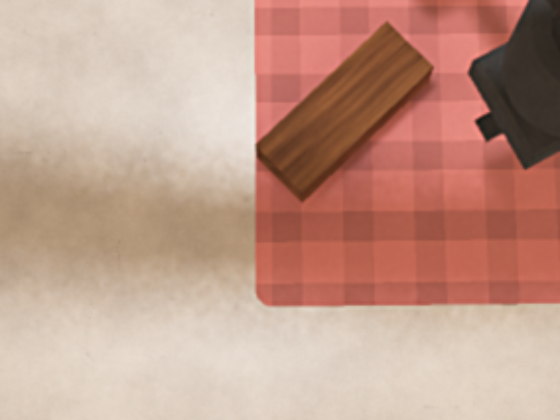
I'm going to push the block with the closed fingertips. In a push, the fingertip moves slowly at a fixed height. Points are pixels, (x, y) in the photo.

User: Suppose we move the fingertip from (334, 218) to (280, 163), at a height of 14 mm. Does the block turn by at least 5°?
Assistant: Yes.
